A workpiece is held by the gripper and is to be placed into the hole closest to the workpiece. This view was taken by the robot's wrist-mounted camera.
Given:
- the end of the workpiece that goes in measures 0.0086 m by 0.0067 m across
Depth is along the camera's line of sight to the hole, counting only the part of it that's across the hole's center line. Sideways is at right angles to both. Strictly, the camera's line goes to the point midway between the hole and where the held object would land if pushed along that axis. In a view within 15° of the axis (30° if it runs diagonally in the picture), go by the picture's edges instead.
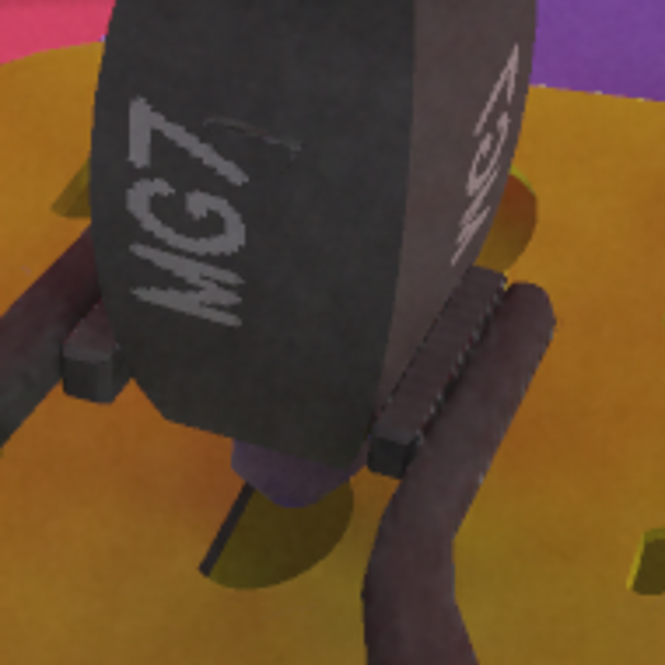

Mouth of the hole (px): (273, 519)
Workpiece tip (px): (298, 483)
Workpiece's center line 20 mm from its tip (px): (319, 269)
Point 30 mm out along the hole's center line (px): (66, 234)
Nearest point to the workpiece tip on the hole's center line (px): (263, 506)
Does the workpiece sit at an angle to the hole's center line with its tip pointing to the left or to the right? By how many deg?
19.2° left
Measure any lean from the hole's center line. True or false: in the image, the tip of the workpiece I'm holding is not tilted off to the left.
False
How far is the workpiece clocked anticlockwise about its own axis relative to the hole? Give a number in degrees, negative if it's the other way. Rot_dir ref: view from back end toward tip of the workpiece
-1.8
